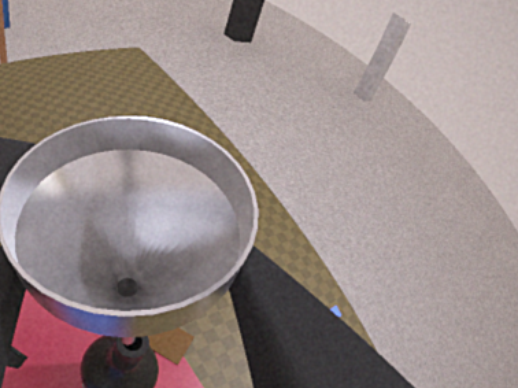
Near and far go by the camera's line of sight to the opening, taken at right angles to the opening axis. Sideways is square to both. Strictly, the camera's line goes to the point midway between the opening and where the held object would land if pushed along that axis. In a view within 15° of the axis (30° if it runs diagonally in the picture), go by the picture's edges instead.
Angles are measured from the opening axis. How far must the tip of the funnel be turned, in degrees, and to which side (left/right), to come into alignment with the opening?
6 degrees, left
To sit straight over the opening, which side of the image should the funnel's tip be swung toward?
Left
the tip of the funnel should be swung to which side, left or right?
left
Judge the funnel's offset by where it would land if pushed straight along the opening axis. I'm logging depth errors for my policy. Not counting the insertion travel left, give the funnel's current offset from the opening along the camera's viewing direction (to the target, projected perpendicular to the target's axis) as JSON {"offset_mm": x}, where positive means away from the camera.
{"offset_mm": -2.8}
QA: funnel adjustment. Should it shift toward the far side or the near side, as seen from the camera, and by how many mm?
Far side, 2.8 mm
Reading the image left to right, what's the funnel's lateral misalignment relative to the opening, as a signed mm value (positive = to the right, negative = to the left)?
-2.9 mm
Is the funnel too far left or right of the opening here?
left
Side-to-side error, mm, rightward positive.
-2.9 mm
